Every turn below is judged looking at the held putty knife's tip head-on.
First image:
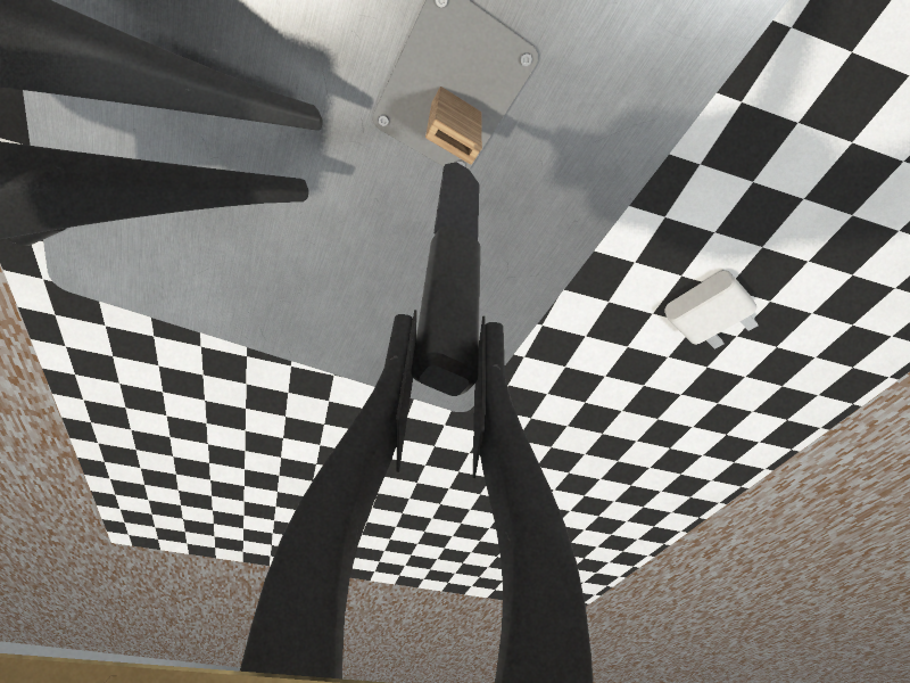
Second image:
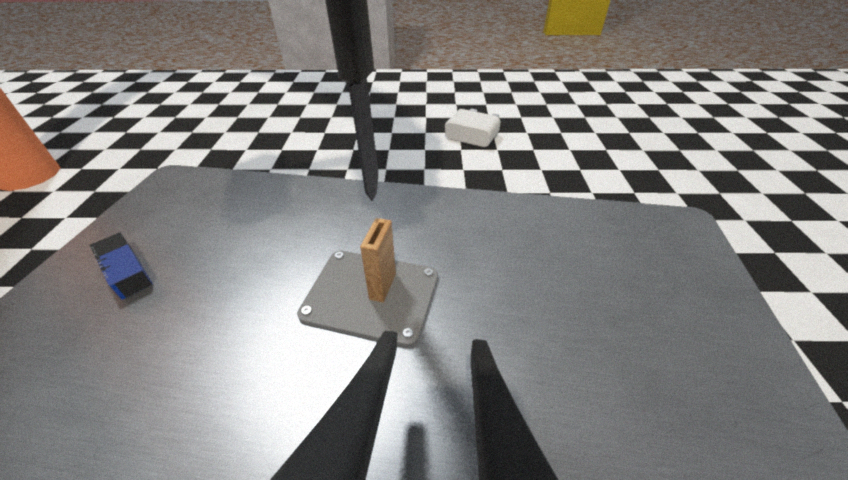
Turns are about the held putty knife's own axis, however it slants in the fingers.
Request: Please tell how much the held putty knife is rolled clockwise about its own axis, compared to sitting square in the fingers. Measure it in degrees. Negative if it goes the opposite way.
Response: -26
